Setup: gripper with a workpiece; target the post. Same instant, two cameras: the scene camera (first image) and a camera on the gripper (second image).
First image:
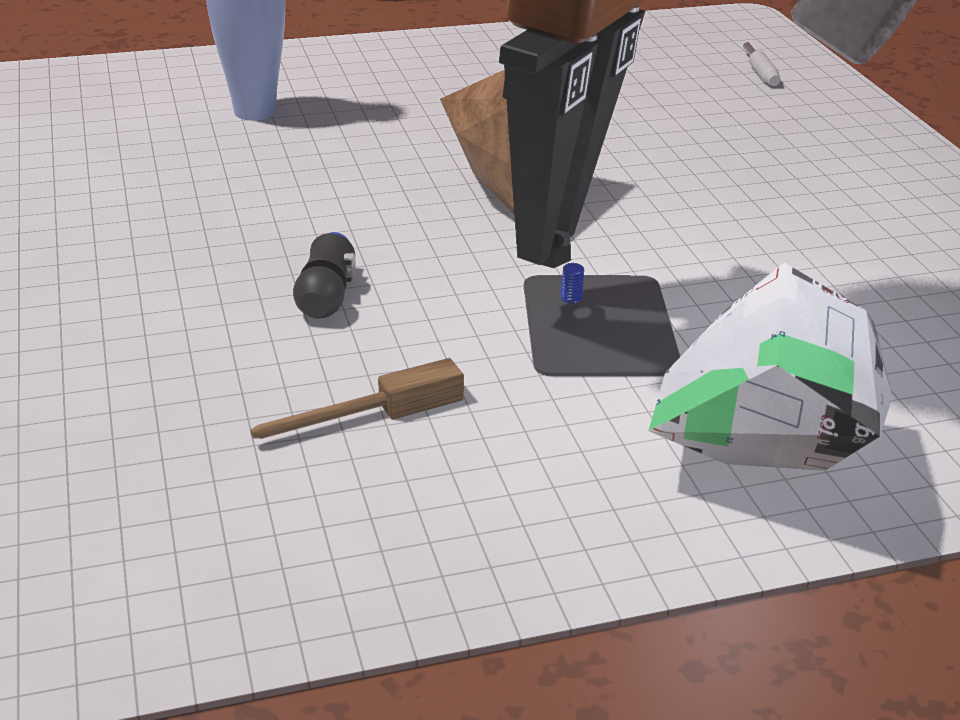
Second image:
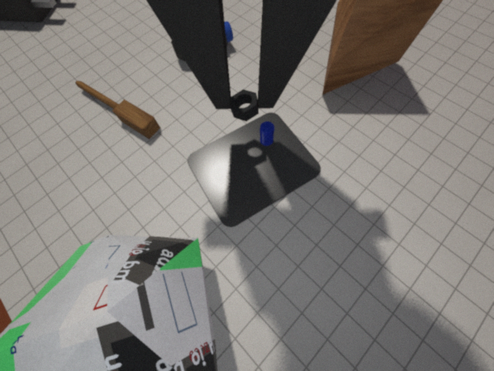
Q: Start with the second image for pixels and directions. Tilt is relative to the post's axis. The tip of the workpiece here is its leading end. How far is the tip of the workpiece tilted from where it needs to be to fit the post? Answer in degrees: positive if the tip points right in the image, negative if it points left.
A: +9°

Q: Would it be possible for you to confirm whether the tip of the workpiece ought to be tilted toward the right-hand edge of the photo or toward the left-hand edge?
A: It ought to be tilted toward the left-hand edge.

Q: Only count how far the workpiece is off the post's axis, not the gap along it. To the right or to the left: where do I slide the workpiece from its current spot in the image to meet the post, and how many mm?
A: To the right, 10.8 mm

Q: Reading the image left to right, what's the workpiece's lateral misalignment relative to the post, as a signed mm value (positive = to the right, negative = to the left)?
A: -10.8 mm

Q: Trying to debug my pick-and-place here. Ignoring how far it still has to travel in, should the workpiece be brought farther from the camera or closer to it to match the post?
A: Closer

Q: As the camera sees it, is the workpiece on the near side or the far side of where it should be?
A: the far side
